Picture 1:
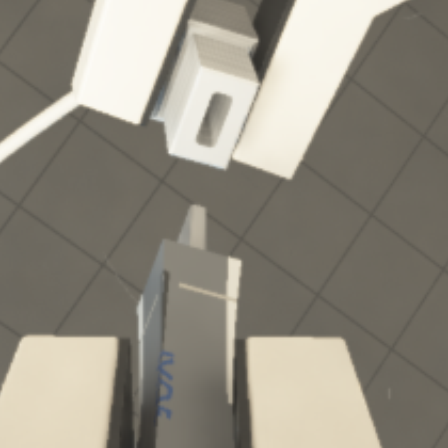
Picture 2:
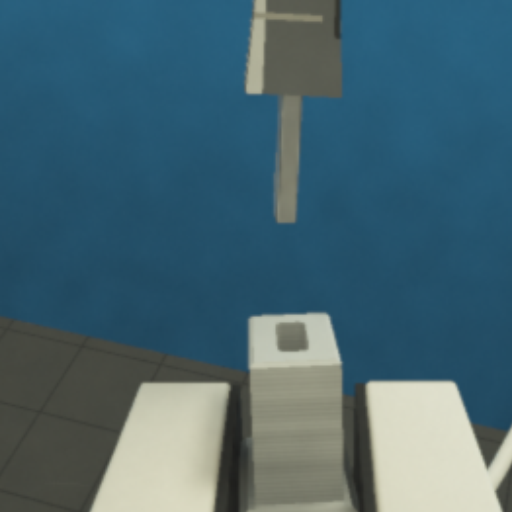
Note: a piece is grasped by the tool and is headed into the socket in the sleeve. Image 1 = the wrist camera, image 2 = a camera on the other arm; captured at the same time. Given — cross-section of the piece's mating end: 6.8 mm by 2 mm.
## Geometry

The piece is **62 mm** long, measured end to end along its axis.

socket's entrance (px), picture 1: (213, 120)
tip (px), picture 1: (190, 226)
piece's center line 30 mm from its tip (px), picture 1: (185, 382)
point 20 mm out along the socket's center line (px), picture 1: (231, 191)
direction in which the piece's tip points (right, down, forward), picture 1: [0.03, -0.45, 0.89]
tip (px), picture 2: (284, 217)
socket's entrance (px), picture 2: (291, 336)
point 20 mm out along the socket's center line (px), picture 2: (285, 124)
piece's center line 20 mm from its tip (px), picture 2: (294, 19)
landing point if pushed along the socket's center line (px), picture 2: (286, 298)
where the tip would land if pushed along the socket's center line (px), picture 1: (185, 194)
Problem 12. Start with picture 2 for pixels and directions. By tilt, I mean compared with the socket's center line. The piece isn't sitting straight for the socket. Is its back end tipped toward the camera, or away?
Away
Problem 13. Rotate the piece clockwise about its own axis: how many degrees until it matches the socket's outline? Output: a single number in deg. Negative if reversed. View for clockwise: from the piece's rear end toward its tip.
1
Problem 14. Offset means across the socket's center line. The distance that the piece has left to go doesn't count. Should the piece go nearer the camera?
Yes
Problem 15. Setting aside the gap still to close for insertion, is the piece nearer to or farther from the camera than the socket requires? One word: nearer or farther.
farther
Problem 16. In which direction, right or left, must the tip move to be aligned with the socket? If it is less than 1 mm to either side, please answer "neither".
neither
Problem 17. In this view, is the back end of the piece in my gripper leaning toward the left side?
No
